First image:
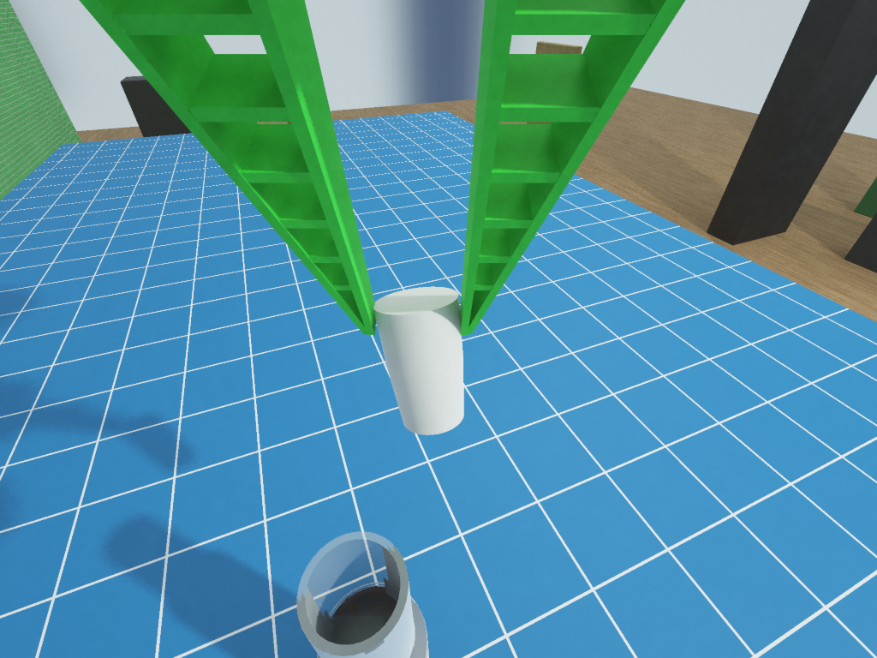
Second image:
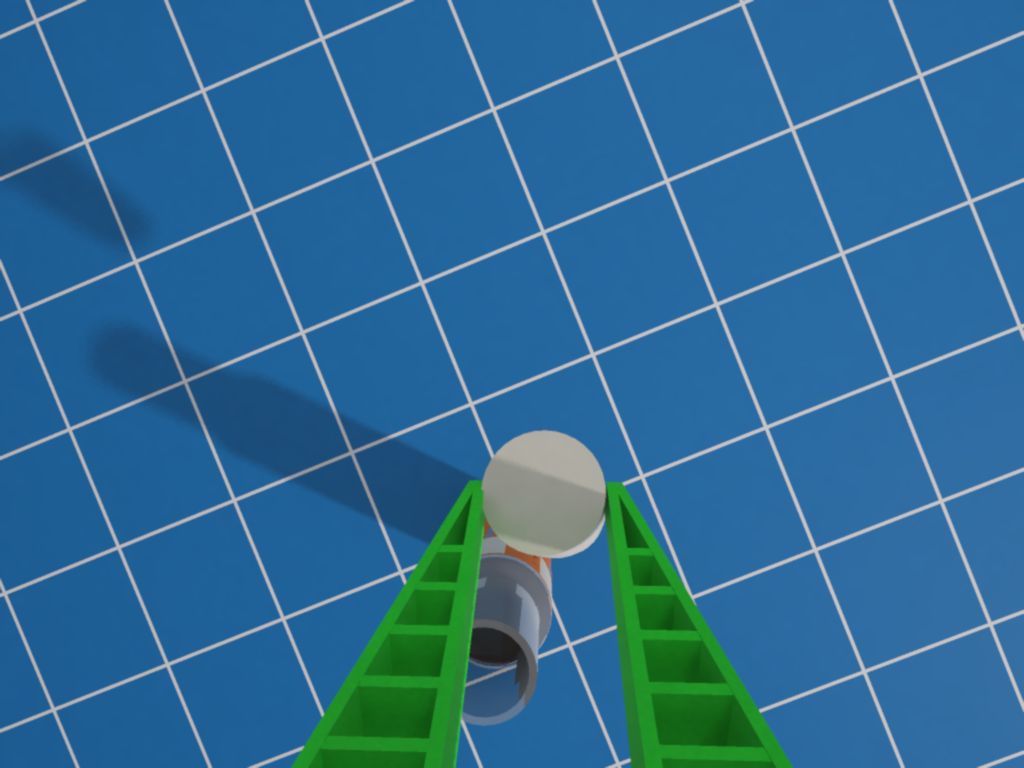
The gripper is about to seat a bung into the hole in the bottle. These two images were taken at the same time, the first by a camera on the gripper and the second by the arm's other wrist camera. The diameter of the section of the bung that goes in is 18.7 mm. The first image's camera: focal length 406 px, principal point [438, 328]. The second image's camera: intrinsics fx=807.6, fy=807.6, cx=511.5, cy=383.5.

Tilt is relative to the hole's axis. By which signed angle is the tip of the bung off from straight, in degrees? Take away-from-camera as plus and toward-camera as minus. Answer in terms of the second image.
+17°
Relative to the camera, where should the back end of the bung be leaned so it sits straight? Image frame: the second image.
Away from the camera
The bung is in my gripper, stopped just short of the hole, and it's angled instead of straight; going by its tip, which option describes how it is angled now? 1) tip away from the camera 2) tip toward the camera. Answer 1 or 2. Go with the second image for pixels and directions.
1
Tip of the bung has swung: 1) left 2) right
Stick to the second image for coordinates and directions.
2
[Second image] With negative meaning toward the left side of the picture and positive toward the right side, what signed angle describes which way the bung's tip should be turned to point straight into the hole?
-9°
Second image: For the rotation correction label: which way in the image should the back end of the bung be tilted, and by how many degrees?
Right, 9°
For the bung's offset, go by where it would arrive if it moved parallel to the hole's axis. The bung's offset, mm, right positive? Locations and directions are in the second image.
13 mm
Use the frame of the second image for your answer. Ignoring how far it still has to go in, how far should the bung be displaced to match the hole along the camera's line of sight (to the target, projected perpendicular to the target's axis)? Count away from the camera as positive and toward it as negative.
+37 mm
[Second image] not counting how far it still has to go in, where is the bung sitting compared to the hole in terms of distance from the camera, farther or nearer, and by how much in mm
nearer, 37 mm
